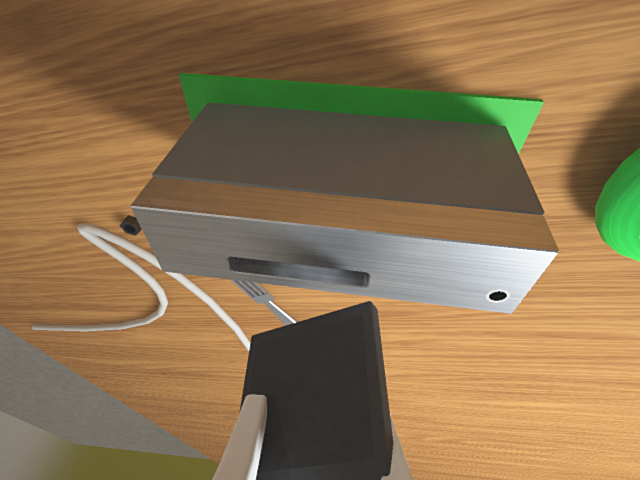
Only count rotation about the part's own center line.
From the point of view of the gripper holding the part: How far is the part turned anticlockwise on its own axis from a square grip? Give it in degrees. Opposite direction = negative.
30

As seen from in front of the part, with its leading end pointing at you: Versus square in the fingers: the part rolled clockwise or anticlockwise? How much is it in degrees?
30° clockwise
